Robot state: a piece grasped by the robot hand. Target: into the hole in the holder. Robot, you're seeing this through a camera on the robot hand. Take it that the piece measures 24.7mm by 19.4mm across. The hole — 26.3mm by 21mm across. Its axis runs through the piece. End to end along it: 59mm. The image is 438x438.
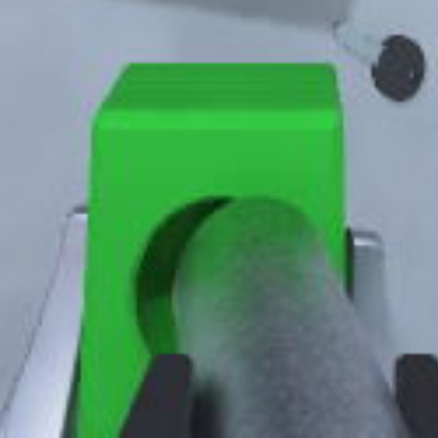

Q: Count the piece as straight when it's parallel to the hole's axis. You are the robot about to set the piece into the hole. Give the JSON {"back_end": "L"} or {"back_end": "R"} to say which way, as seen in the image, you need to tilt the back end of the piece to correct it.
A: {"back_end": "L"}

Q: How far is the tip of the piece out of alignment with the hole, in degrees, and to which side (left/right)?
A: 11 degrees, left

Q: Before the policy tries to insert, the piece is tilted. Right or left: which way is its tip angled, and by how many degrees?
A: Left, 11 degrees

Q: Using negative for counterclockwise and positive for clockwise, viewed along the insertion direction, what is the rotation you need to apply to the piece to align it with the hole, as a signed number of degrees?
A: -24°

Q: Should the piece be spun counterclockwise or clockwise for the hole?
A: Counterclockwise

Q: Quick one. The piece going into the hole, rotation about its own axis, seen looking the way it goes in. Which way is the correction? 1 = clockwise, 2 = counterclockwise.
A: 2

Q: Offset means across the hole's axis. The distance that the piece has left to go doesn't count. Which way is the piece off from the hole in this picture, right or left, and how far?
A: Right, 5.5 mm

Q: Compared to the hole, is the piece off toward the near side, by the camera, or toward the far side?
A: Toward the near side, 3.6 mm.

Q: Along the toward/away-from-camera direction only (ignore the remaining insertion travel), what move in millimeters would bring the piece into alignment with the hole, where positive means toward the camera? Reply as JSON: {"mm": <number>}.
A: {"mm": -3.6}

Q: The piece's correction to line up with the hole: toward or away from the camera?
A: Away
